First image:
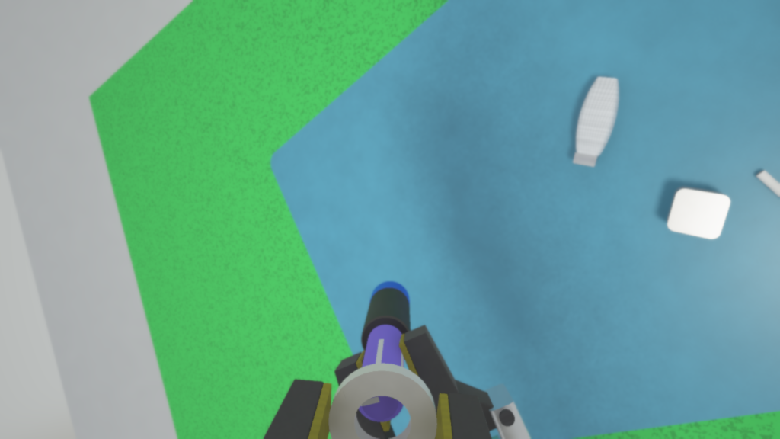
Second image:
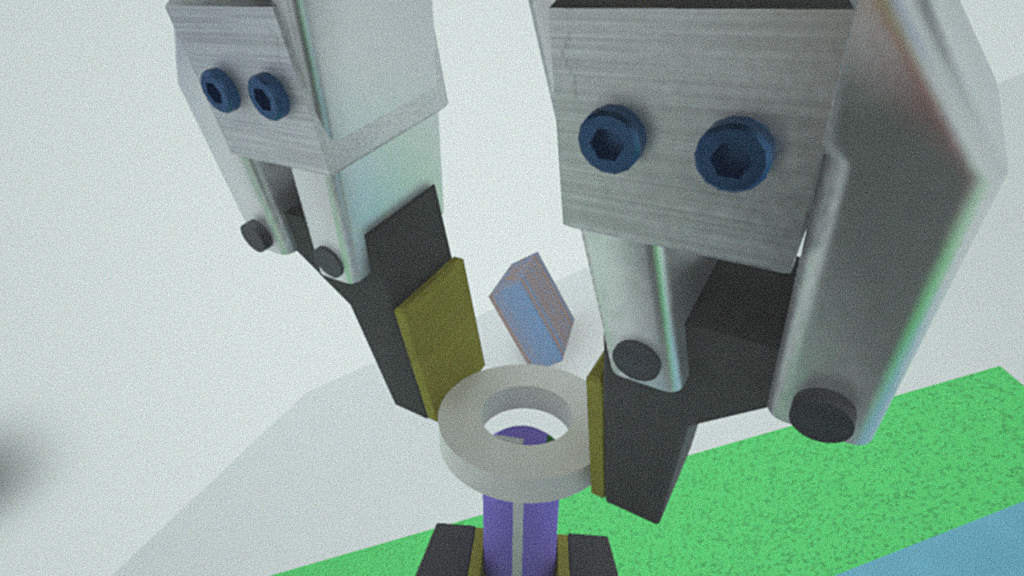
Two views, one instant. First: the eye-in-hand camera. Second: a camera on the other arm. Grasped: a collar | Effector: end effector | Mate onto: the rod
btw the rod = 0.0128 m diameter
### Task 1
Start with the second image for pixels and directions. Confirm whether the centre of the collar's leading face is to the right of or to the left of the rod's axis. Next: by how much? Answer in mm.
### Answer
1 mm right
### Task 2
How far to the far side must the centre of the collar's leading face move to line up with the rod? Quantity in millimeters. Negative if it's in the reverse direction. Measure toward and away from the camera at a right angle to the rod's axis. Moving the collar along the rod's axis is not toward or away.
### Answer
2
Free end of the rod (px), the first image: [379, 402]
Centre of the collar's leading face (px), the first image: [383, 413]
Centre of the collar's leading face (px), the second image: [525, 437]
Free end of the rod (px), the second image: [522, 445]
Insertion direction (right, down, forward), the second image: [-0.01, 0.89, 0.45]
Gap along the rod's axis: 3 mm
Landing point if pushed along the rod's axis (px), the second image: [525, 452]
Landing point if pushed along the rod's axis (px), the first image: [384, 406]
